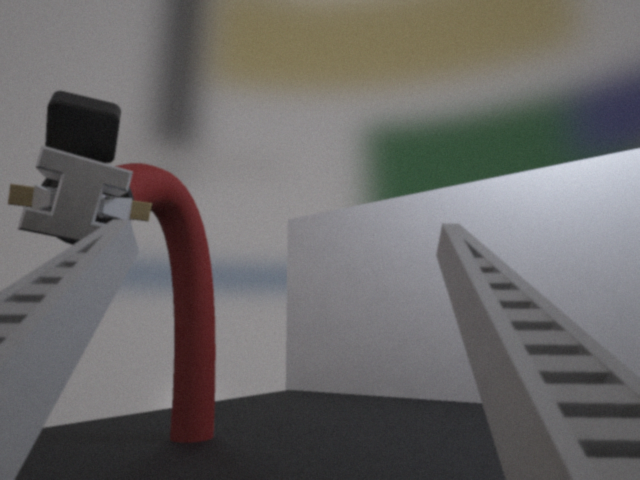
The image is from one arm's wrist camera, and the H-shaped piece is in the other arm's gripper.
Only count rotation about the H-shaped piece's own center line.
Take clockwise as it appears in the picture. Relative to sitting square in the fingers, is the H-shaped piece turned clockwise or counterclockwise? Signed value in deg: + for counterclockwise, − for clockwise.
-7
